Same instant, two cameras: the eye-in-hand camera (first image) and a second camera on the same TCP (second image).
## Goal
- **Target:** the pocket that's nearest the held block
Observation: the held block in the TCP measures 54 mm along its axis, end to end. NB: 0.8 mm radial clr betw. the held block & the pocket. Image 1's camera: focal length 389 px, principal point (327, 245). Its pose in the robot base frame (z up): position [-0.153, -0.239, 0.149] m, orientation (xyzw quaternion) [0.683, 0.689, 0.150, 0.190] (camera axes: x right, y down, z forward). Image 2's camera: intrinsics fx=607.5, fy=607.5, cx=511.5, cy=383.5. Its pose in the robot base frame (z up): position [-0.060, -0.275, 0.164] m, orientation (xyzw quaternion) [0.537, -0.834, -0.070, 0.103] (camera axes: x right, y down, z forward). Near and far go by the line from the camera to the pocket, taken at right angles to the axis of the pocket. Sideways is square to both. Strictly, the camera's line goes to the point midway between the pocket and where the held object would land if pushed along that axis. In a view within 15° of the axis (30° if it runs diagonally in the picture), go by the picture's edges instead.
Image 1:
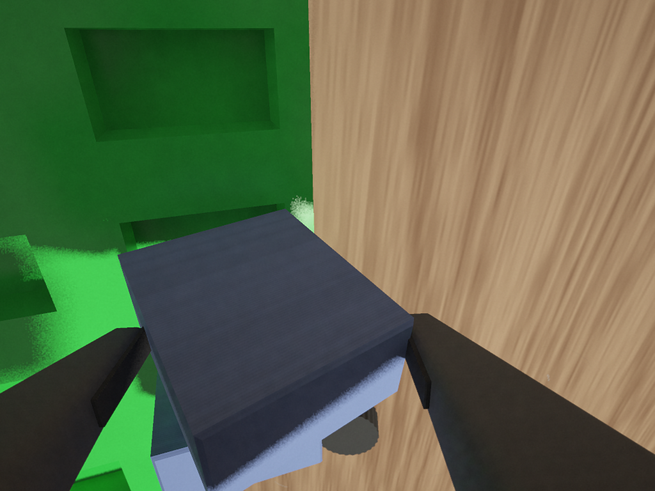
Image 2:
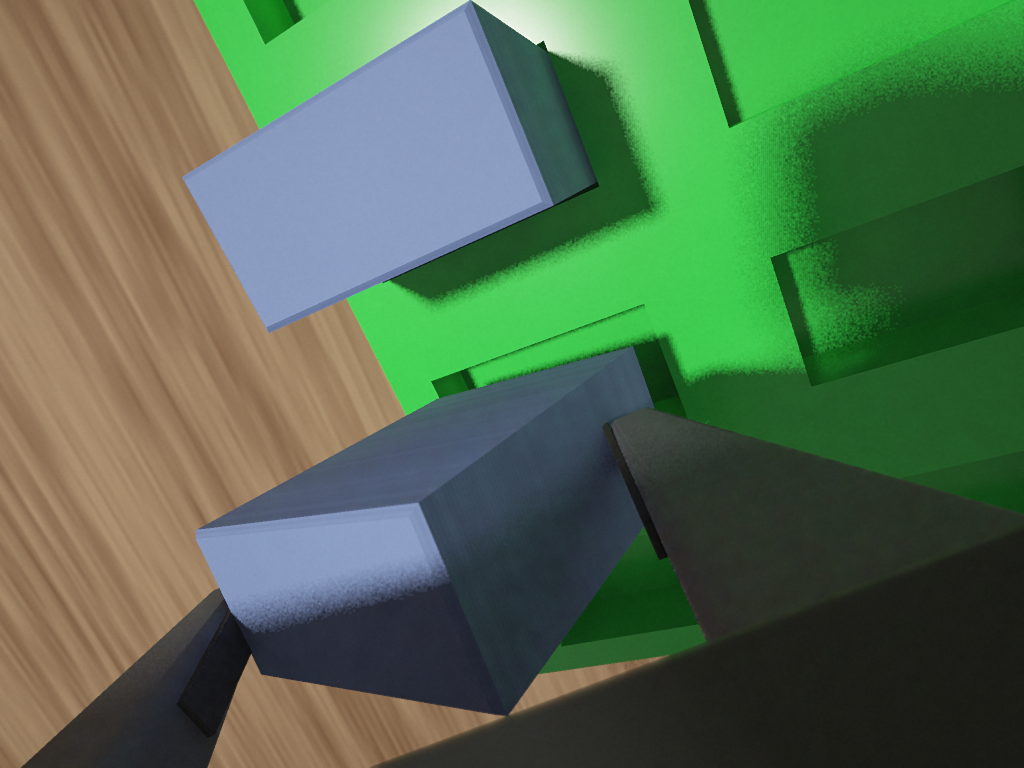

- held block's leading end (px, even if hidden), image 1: (214, 262)
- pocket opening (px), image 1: (212, 249)
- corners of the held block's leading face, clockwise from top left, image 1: (121, 254), (281, 210), (282, 268), (141, 319)
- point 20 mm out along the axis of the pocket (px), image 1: (217, 284)
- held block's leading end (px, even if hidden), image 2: (547, 432)
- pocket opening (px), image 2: (554, 400)
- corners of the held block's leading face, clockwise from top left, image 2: (444, 400), (631, 351), (673, 471), (481, 494)
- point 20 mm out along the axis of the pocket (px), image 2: (533, 445)
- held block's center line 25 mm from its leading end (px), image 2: (467, 495)
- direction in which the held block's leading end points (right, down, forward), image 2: [0.53, -0.32, 0.78]
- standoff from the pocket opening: 11.3 mm
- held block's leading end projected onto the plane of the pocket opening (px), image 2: (557, 407)
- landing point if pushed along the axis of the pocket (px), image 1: (211, 244)
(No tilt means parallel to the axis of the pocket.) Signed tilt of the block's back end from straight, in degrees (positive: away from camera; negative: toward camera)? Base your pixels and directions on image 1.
+7°
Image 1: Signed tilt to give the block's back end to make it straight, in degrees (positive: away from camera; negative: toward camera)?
-7°
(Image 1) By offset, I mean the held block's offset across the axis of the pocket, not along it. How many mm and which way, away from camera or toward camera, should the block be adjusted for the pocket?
1.7 mm away from the camera.
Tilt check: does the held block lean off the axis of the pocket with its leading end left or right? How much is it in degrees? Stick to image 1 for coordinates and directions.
17 degrees left
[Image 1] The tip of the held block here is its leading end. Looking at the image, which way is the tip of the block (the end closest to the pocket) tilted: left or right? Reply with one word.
left
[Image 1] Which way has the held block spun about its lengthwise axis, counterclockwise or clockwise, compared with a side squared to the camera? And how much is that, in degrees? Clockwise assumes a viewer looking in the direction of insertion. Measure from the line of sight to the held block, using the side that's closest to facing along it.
22 degrees clockwise
